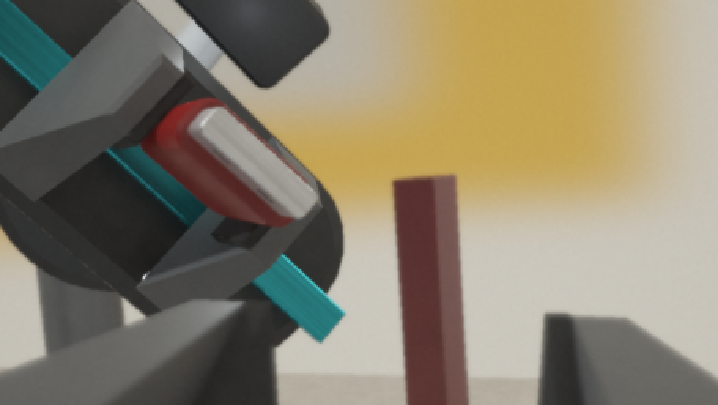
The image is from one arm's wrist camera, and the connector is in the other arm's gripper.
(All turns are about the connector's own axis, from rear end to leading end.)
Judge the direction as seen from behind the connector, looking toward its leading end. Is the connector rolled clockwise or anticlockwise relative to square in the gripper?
Clockwise
